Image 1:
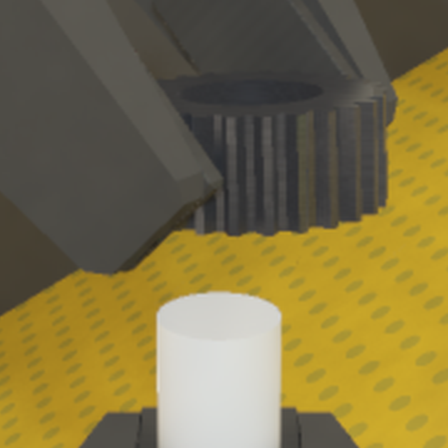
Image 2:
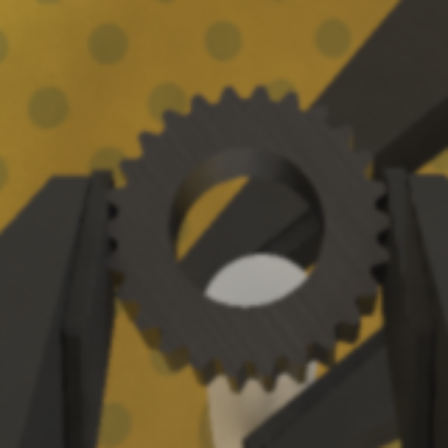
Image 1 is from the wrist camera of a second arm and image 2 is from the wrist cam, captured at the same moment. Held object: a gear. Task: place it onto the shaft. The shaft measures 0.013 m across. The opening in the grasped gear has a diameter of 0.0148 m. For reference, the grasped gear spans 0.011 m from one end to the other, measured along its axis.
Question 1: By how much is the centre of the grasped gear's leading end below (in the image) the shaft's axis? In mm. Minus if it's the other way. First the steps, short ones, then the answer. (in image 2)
Leading end at [250, 250], shaft at [262, 316]
Gap along the axis ≈ 12.9 mm
Pushed straight on, it lands at [250, 283]
Its miss has a component of 33.2 px up in the image
Scale that way ≈ 9.58 px/mm
Offset = 33.2 / 9.58 = 3.5 mm
So: -3.5
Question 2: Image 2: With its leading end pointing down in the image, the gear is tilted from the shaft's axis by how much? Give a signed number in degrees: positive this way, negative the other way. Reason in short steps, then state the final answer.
Leading end at [250, 250]
10 mm back along its center line: [247, 228]
If it were straight, that would be at [250, 221]
The difference has a component of 6.4 px down in the image
At about 10.46 px/mm, that's 6.4 / 10.46 = 0.6 mm
Its tail end leans asin(0.6 / 10) = 3° that way, so its leading end points up in the image
So: -3
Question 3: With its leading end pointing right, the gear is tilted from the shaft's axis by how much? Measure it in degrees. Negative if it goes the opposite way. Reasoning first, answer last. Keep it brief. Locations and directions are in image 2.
Leading end at [250, 250]
10 mm back along its center line: [247, 228]
If it were straight, that would be at [250, 221]
The difference has a component of 3.6 px left
At about 10.5 px/mm, that's 3.6 / 10.5 = 0.3 mm
Its tail end leans asin(0.3 / 10) = 2° that way, so its leading end points right
So: 2
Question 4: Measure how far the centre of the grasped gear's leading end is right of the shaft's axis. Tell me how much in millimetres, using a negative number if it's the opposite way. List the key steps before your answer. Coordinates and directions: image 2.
Leading end at [250, 250], shaft at [262, 316]
Gap along the axis ≈ 12.9 mm
Pushed straight on, it lands at [250, 283]
Its miss has a component of 11.6 px left
Scale that way ≈ 9.39 px/mm
Offset = 11.6 / 9.39 = 1.2 mm
So: -1.2
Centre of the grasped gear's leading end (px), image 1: [253, 200]
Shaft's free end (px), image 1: [219, 315]
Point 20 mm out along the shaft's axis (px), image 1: [219, 130]
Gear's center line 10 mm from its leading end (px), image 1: [250, 104]
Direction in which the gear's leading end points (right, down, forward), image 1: [0.03, 0.99, 0.15]
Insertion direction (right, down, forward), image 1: [0.00, 0.98, 0.21]
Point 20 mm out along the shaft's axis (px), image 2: [263, 266]
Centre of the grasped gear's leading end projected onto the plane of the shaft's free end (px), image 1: [252, 319]
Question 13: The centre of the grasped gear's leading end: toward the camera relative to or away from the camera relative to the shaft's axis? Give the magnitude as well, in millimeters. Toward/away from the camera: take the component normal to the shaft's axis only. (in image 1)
1.1 mm toward
